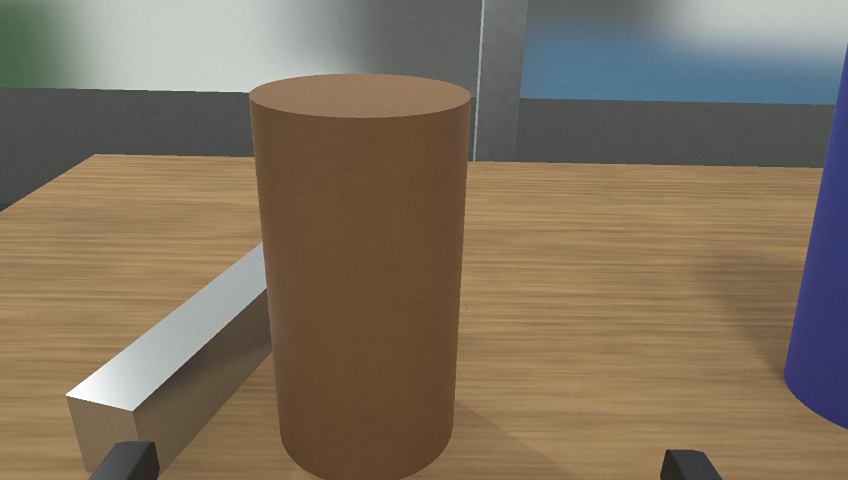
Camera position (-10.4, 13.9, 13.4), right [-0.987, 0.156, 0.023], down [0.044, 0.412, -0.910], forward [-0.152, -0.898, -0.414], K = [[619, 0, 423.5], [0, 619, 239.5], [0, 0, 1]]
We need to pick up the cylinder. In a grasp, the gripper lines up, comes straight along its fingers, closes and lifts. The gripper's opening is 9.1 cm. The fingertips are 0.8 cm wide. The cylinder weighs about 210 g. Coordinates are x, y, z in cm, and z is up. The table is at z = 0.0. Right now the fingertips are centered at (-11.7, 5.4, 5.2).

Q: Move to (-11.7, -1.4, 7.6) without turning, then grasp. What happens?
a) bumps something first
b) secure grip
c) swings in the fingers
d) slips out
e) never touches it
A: b

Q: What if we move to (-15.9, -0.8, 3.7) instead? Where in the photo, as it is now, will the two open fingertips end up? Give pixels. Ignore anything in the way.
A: (366, 325) and (678, 331)

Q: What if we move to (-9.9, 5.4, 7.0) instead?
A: (17, 378) and (577, 387)

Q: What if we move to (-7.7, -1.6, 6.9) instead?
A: (44, 223) and (396, 230)

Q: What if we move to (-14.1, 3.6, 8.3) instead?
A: (282, 246) and (758, 255)

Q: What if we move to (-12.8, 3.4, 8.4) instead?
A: (215, 239) and (692, 248)
